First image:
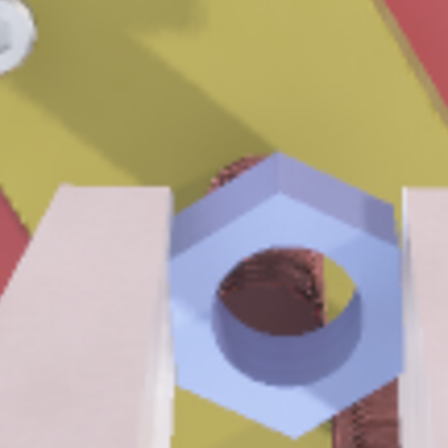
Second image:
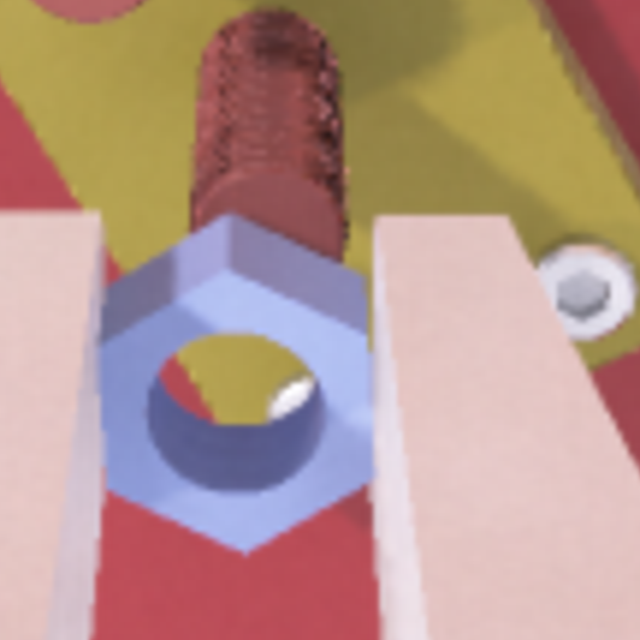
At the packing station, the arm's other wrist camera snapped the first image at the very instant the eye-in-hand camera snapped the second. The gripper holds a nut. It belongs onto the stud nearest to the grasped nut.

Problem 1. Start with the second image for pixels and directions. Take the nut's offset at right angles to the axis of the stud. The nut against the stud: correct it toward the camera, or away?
toward the camera
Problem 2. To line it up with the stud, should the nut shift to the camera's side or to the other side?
the camera's side
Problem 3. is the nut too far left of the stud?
yes
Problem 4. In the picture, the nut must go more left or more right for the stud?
More right
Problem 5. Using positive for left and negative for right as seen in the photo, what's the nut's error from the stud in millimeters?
+1 mm
